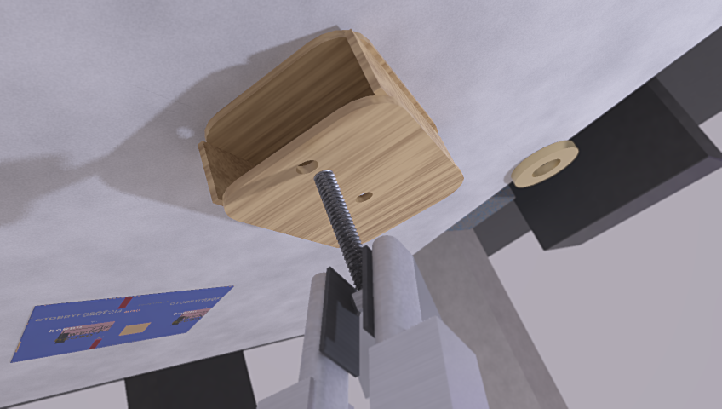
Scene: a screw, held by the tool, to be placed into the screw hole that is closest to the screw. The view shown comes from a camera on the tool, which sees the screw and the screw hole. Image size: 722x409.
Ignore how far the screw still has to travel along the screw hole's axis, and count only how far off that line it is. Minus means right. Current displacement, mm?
-4 mm
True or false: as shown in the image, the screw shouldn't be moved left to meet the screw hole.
False
